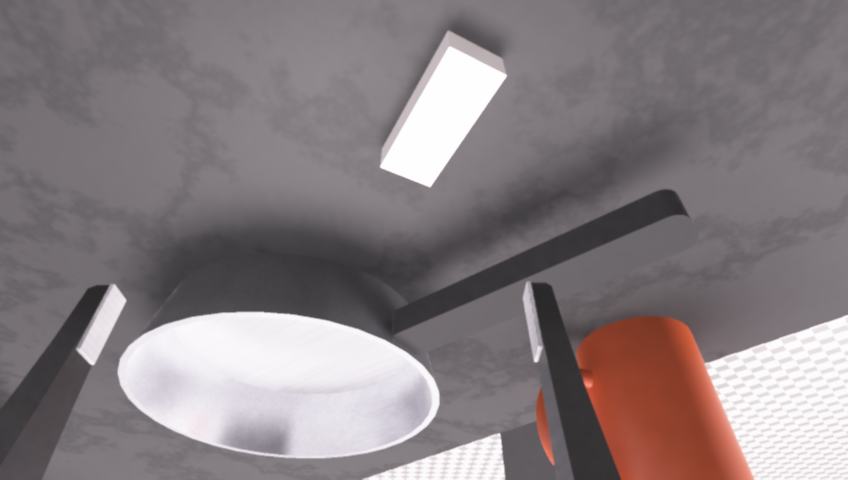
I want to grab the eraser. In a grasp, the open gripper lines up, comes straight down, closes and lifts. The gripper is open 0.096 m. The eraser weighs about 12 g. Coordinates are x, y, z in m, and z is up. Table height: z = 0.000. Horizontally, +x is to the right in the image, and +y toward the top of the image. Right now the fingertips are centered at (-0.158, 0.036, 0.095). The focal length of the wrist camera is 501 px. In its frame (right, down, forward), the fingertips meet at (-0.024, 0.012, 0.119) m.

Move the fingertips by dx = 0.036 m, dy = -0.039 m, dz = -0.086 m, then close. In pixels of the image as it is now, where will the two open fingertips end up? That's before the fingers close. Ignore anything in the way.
(336, 184) and (569, 182)

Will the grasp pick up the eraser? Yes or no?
No

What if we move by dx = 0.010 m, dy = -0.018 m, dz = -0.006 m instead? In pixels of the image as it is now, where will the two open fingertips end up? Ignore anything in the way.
(193, 315) and (547, 313)

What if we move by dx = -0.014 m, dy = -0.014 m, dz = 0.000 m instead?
(92, 325) and (463, 323)
